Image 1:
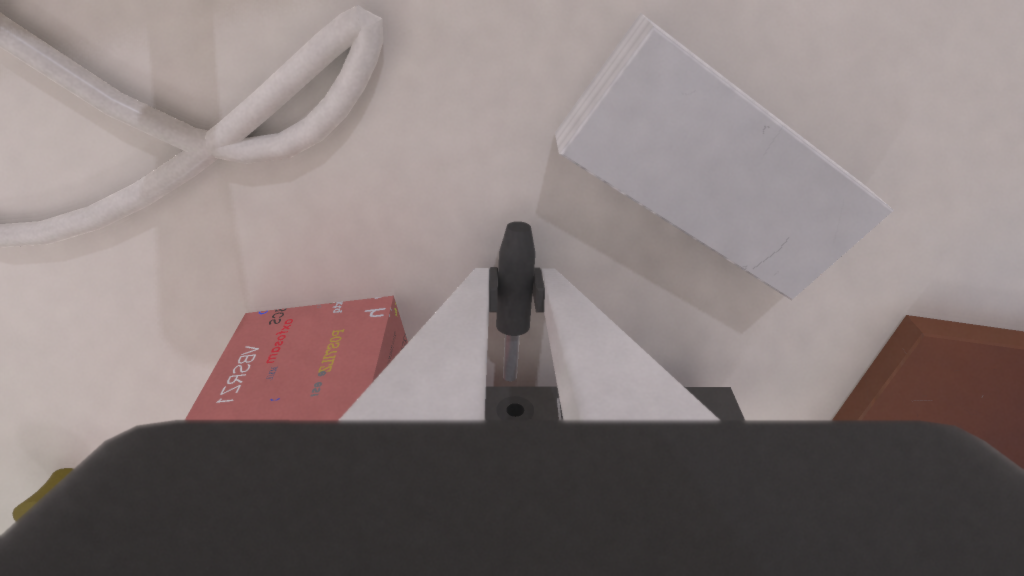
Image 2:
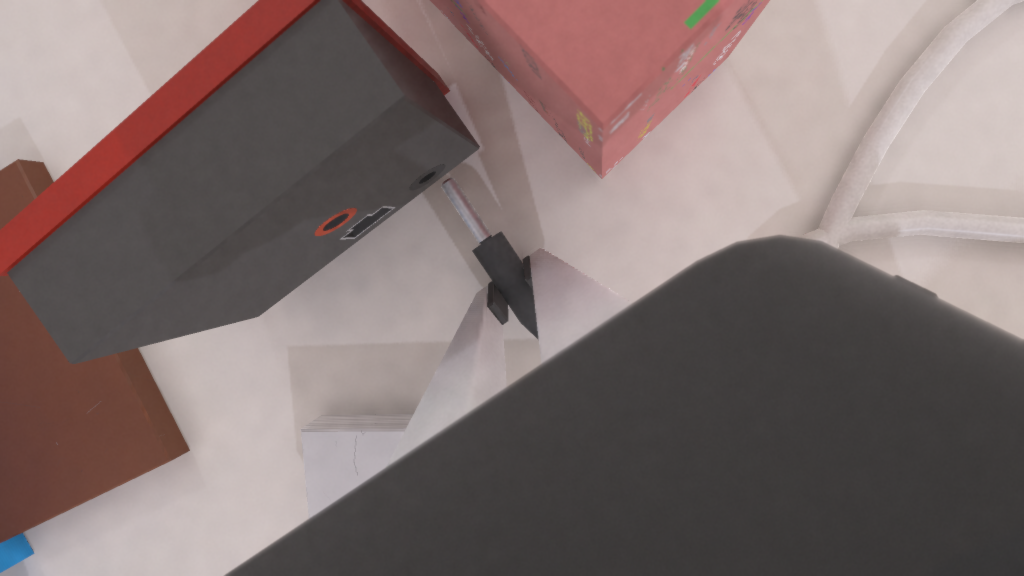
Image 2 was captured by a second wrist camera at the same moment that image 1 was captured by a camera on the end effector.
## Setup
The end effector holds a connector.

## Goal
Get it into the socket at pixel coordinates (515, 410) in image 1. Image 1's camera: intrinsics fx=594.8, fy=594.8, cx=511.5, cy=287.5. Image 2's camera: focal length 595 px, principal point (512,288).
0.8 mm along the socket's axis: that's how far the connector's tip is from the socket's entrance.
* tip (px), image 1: (509,378)
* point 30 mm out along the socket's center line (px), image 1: (518,321)
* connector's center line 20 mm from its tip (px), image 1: (513,319)
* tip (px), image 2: (446,180)
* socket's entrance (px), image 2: (427,177)
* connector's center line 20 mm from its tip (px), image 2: (491,247)
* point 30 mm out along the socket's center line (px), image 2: (501,283)
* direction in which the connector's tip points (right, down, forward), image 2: [-0.56, -0.83, -0.06]
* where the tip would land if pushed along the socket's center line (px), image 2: (444,178)
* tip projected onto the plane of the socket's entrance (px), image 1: (509,380)
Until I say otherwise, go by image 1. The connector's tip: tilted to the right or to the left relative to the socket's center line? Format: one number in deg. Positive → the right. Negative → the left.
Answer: -2
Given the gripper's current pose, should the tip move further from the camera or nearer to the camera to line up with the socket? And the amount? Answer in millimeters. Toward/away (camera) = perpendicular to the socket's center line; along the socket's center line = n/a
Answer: 11 mm nearer
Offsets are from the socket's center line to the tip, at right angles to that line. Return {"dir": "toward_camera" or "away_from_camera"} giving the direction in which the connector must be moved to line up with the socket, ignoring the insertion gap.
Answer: {"dir": "toward_camera"}
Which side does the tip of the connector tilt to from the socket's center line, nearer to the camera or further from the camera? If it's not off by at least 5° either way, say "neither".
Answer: neither
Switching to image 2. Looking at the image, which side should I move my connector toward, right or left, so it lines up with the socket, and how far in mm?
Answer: Left, 3 mm
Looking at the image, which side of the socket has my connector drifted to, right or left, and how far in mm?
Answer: Right, 3 mm
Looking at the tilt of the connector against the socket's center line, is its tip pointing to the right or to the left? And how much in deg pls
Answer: 1° right
